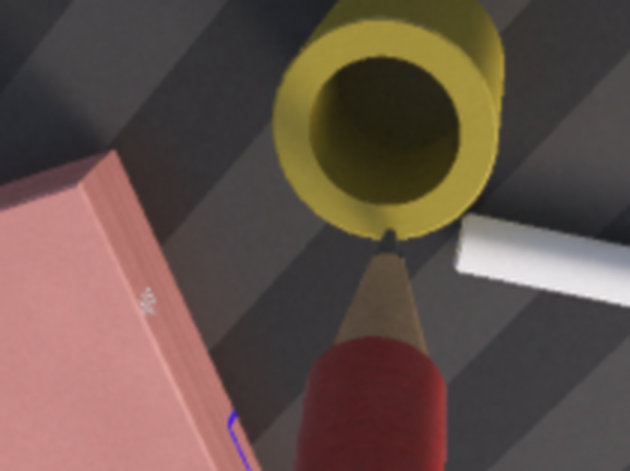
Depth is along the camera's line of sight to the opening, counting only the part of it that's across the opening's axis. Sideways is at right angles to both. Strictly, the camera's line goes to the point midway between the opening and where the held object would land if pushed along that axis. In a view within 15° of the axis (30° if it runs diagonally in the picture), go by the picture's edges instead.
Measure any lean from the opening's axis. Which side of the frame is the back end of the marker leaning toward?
Right
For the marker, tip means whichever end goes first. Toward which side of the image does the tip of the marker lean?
Left
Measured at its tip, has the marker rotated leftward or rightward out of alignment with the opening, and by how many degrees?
Leftward, 6°
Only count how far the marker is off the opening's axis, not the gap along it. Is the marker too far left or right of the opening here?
right
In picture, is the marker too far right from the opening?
Yes
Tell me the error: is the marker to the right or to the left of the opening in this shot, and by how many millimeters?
To the right, 5.0 millimeters
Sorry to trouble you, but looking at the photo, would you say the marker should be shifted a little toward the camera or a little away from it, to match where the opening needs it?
toward
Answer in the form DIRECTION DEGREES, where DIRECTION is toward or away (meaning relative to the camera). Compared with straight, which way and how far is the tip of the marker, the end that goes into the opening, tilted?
toward 9
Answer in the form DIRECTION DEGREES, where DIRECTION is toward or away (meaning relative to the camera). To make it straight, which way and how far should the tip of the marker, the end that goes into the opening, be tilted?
away 9
